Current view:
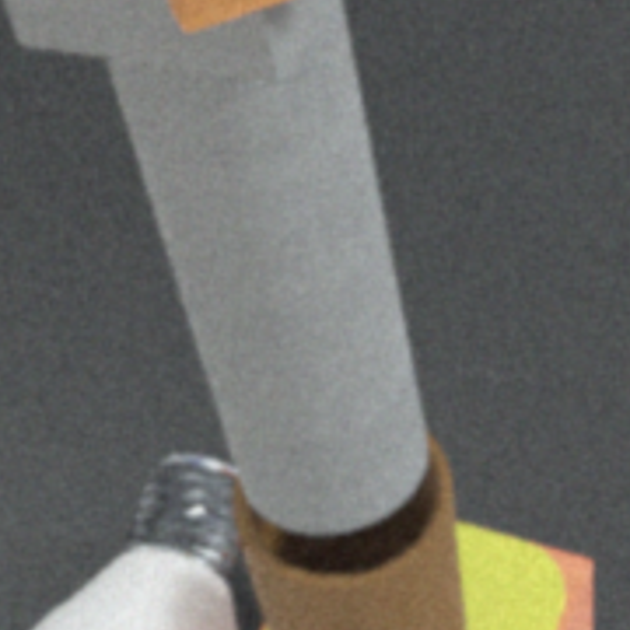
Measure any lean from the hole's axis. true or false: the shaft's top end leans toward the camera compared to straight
false
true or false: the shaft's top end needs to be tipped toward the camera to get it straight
true
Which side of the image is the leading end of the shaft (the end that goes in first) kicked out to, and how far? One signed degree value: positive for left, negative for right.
-2°
